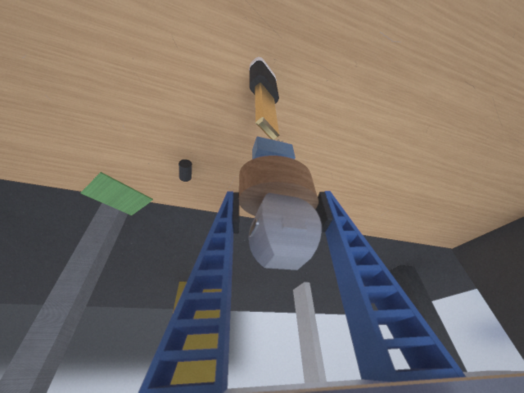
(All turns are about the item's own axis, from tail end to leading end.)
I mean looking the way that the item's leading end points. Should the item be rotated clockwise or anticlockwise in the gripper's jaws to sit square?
anticlockwise
